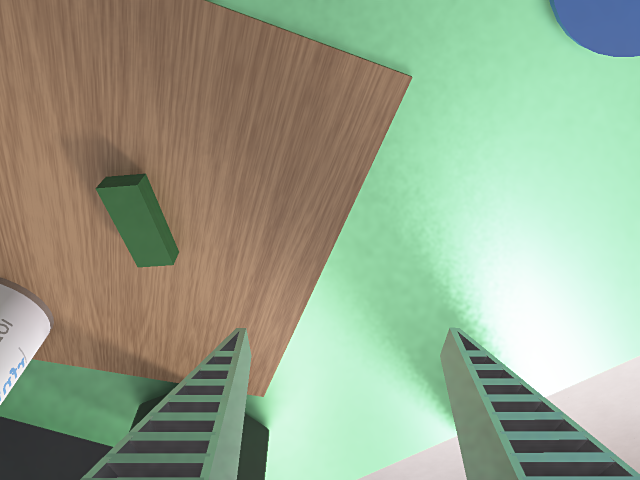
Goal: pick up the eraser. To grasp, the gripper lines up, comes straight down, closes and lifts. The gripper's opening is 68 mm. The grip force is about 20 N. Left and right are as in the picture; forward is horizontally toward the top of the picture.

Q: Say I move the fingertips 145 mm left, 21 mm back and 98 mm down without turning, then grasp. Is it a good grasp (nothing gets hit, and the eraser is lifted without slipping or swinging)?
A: No.
